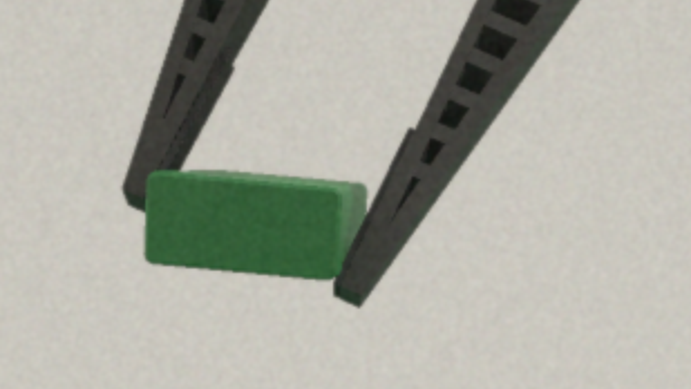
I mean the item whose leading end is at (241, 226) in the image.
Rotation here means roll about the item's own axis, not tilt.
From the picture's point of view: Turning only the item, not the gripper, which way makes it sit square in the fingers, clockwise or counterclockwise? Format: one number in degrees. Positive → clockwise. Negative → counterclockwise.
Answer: 18
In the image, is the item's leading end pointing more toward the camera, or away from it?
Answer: Toward
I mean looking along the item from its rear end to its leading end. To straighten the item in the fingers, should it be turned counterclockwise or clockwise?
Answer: Counterclockwise
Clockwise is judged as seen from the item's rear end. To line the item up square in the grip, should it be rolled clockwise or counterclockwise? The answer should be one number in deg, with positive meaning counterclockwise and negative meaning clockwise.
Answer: 18
